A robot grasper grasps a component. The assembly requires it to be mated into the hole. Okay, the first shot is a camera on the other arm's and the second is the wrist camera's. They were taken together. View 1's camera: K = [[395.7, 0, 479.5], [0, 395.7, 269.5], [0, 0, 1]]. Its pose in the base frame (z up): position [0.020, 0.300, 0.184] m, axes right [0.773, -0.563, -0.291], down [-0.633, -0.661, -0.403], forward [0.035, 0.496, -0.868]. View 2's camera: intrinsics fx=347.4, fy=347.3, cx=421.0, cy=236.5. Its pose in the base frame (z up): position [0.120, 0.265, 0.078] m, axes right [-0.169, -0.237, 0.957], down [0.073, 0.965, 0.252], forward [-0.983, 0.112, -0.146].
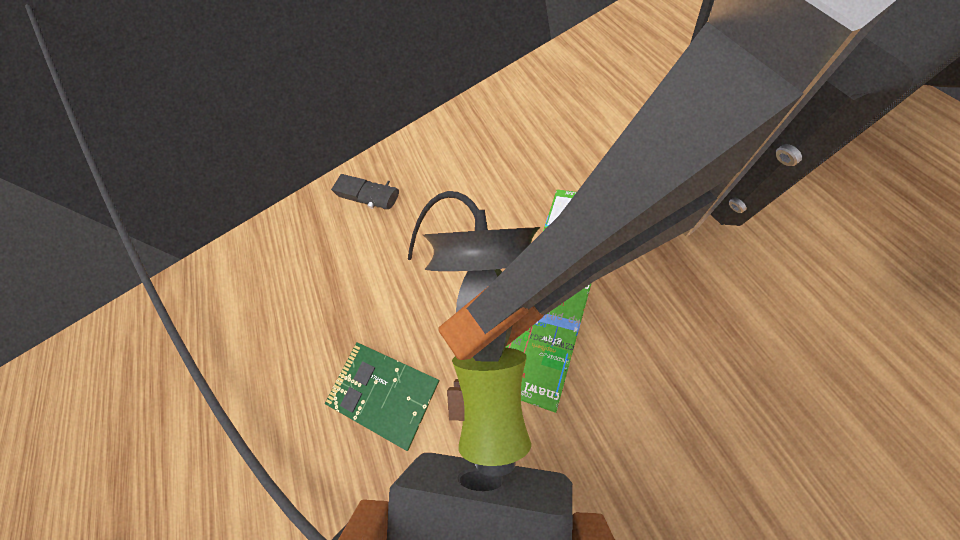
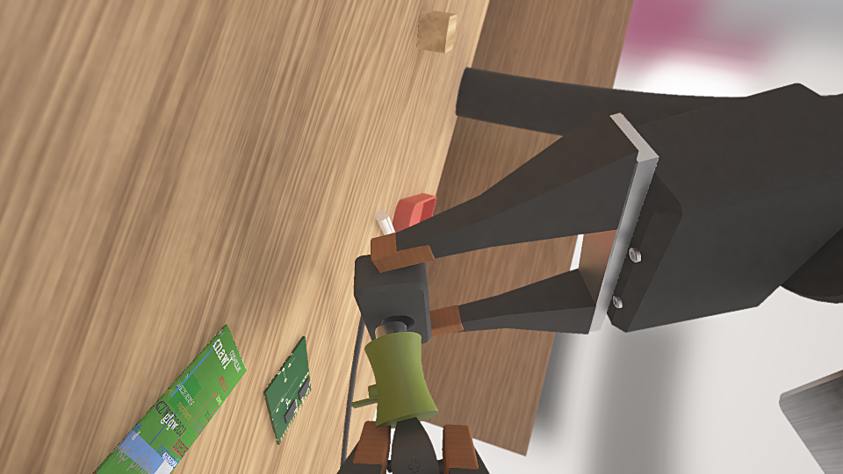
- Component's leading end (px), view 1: [495, 464]
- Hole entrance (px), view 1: [480, 478]
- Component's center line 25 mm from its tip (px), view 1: [490, 385]
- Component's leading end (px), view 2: [390, 327]
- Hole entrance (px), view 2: [397, 323]
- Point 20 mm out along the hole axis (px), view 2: [399, 373]
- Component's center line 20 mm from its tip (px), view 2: [399, 380]
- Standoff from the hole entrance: 3.5 mm
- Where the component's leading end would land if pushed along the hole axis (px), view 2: [390, 319]
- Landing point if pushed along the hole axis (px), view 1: [495, 476]

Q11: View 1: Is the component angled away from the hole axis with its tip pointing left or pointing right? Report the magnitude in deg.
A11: 6.1 deg right

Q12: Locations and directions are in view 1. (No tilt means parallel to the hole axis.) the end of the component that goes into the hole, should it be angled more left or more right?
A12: left

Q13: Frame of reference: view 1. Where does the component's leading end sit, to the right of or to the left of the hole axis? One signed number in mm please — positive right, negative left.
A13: 4.4

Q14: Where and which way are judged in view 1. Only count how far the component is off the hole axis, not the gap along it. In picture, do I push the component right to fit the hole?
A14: No

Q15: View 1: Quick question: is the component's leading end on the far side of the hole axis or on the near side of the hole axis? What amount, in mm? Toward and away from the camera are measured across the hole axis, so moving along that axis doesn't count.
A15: 1.9 mm to the far side

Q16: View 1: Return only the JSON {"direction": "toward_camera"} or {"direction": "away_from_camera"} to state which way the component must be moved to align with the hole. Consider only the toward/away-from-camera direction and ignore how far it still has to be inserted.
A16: {"direction": "toward_camera"}

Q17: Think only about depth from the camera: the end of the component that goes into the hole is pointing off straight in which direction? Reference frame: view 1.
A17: Away from the camera

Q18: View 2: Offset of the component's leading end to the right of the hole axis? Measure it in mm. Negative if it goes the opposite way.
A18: -3.1

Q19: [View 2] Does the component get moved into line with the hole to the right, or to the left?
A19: right
